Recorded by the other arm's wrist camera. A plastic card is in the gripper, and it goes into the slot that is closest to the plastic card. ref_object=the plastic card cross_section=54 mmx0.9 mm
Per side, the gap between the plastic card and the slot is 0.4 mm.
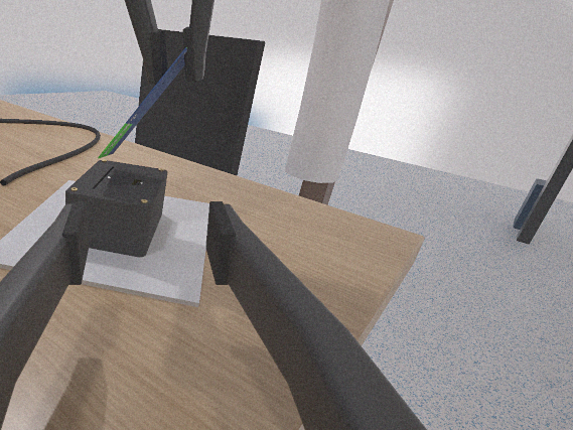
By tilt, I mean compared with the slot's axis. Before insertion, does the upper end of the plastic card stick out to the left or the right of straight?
right
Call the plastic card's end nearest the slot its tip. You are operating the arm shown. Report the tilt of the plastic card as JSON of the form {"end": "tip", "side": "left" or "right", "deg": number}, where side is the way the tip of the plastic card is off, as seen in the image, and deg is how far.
{"end": "tip", "side": "left", "deg": 34}
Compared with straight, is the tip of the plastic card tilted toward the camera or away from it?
The tip is tilted 4° toward the camera.
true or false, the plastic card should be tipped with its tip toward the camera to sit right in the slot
false
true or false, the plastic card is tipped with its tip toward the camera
true
